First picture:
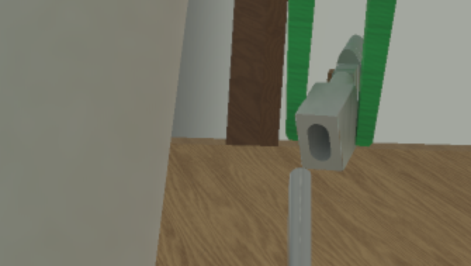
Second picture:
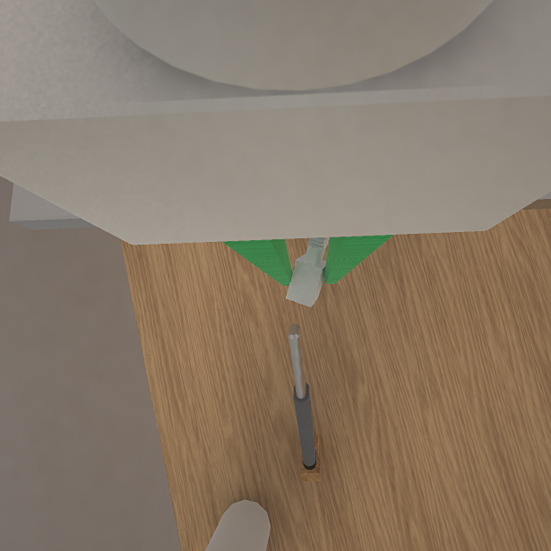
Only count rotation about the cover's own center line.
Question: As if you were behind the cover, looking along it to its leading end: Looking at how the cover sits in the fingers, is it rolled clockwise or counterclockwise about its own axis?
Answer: clockwise

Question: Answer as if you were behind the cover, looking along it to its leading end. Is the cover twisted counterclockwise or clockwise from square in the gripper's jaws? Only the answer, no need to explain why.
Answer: clockwise
